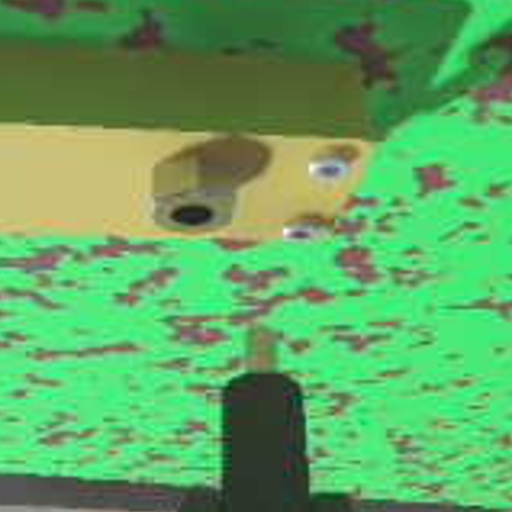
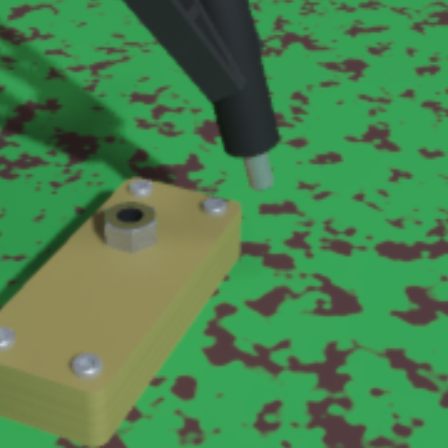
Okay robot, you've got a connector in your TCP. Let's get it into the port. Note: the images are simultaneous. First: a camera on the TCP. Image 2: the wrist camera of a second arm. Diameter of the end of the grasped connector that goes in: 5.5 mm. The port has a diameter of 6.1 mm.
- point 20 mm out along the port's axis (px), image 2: (128, 136)
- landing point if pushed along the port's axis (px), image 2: (261, 212)
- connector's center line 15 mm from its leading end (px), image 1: (263, 418)
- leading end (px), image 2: (262, 186)

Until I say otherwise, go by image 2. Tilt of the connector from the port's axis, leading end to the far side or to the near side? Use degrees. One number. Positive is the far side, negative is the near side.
-1

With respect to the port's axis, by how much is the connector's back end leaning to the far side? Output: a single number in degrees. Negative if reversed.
+1

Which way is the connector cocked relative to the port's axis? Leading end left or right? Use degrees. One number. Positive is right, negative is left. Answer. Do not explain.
+14
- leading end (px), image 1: (260, 330)
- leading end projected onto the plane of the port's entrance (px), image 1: (257, 291)
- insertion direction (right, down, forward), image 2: [-0.01, 0.89, 0.46]
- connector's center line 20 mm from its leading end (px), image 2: (242, 106)

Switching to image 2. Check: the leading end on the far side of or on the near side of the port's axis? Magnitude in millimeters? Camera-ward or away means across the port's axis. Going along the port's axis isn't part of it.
2.0 mm to the far side

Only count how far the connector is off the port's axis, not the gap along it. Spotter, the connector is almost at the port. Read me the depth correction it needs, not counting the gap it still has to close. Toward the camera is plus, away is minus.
+2.0 mm
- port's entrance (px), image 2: (130, 215)
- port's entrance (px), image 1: (192, 214)
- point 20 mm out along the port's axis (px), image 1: (195, 359)
